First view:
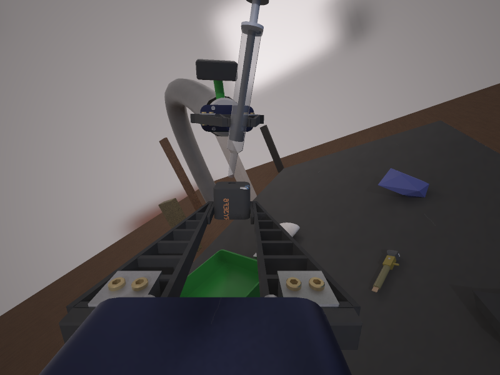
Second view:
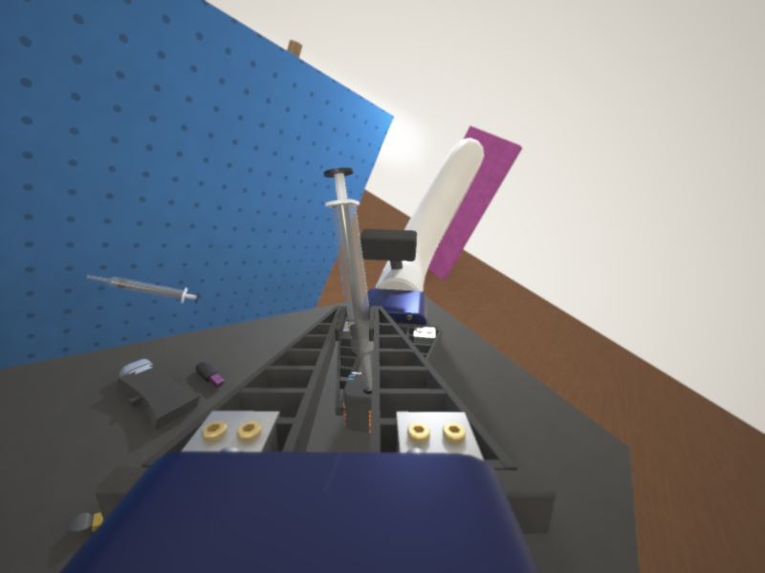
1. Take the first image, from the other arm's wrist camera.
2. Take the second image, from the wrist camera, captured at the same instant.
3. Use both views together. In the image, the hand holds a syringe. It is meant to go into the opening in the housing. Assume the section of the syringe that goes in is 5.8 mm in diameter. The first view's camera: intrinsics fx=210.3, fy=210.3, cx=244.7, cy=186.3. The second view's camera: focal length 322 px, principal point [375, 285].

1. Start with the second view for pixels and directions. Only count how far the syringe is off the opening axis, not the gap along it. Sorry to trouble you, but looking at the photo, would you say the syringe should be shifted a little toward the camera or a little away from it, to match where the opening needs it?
away

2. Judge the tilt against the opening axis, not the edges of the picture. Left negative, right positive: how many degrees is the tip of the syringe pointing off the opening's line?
7.1°

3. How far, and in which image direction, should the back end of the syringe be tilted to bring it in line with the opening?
7.1° to the right

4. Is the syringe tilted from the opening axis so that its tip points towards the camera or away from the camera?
Towards

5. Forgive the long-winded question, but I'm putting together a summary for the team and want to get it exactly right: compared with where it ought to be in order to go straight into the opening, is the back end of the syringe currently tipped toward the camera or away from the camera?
Away

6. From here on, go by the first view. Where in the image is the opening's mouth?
[231, 183]

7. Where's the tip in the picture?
[230, 176]

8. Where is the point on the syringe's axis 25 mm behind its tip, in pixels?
[235, 146]

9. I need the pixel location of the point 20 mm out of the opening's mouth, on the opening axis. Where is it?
[231, 157]

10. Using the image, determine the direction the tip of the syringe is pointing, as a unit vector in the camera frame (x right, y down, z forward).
[-0.16, 0.90, 0.41]

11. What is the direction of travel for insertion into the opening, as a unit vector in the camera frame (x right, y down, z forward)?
[0.00, 0.97, 0.23]

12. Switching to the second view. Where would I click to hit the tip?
[369, 389]

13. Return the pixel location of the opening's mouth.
[368, 390]

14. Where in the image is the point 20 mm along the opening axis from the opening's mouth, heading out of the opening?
[368, 360]

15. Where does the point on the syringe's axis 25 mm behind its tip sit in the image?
[362, 344]

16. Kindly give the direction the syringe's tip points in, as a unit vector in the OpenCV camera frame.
[0.13, 0.98, 0.15]

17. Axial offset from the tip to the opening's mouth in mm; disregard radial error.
4.4 mm

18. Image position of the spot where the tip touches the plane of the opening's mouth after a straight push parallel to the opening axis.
[369, 395]

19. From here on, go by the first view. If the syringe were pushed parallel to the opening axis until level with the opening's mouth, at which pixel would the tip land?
[230, 181]

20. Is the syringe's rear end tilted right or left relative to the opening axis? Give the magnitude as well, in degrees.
Right, 8.5°

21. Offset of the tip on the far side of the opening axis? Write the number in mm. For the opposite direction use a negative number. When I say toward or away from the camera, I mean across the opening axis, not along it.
4.1
